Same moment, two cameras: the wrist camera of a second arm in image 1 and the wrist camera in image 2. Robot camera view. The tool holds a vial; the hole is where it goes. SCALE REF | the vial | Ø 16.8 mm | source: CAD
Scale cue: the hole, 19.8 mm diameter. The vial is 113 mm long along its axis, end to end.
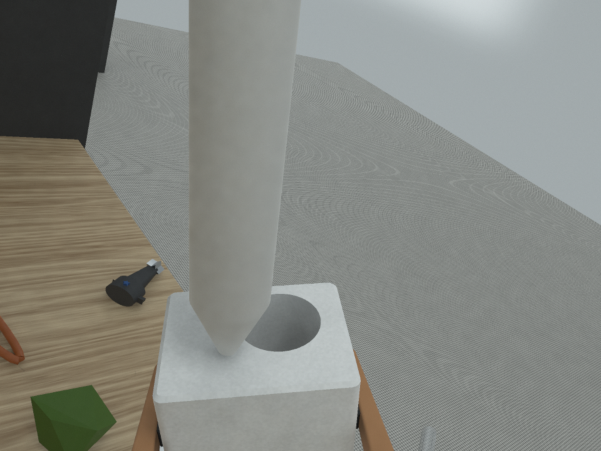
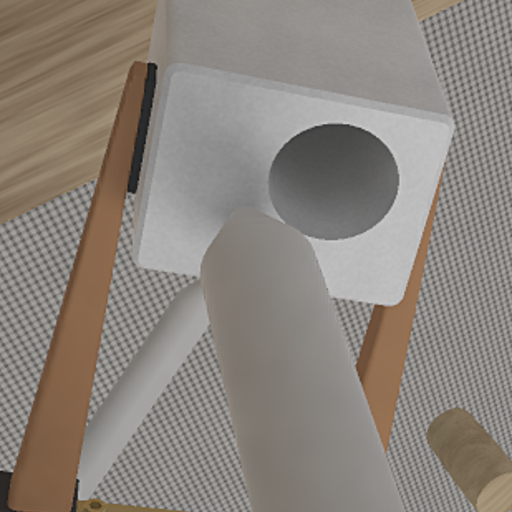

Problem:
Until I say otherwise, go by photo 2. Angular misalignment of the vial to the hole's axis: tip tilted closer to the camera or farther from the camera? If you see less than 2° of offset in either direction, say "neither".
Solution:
neither
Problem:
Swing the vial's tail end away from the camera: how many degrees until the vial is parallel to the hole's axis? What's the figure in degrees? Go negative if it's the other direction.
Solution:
-1
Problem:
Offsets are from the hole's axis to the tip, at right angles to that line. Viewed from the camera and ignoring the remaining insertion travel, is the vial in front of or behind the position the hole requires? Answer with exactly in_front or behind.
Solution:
behind
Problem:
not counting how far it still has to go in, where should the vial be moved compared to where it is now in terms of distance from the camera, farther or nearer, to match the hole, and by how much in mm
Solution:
nearer, 3.9 mm
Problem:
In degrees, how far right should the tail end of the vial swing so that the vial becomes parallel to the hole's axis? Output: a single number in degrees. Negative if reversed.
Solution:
-6
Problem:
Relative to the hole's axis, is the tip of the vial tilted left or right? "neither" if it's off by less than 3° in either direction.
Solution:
Left
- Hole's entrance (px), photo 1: [279, 320]
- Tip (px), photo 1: [227, 348]
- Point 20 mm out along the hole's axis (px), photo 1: [277, 251]
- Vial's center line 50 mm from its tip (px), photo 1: [238, 137]
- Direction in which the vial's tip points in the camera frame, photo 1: [-0.11, 0.85, 0.52]
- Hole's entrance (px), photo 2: [334, 183]
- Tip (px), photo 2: [243, 218]
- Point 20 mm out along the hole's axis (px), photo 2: [346, 251]
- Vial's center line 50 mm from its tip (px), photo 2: [301, 420]
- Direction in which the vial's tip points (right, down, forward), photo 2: [-0.26, -0.59, 0.77]
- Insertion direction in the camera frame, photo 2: [-0.16, -0.58, 0.80]
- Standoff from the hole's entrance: 0.4 mm
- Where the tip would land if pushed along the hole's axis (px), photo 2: [243, 216]
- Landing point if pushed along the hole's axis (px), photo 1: [227, 350]
